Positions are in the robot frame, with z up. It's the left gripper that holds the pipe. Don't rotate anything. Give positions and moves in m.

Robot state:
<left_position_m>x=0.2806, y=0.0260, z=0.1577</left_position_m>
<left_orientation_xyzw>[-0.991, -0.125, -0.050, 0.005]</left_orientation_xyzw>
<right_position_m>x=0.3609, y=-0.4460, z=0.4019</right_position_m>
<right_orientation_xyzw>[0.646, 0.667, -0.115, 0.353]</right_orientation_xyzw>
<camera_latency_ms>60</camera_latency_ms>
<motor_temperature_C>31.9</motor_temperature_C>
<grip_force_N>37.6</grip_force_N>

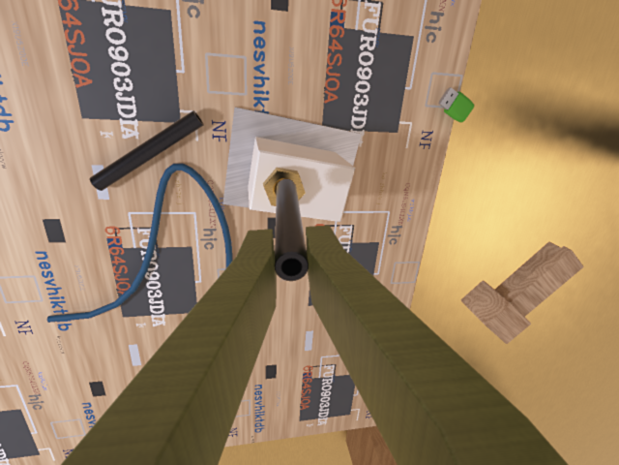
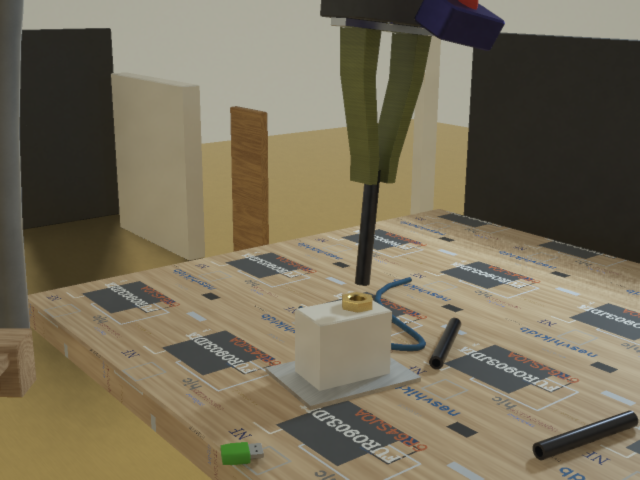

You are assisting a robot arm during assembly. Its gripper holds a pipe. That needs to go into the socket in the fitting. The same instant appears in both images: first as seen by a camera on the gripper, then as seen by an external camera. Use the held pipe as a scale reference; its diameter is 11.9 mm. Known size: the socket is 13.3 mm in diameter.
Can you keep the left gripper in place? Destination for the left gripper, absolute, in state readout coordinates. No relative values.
x=0.2806, y=0.0260, z=0.1577
